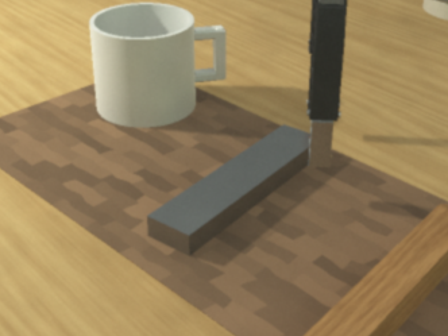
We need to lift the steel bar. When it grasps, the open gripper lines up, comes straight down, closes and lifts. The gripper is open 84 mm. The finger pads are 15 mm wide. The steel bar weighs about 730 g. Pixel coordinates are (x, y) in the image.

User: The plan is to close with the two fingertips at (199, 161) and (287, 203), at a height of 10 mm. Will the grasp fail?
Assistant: No.
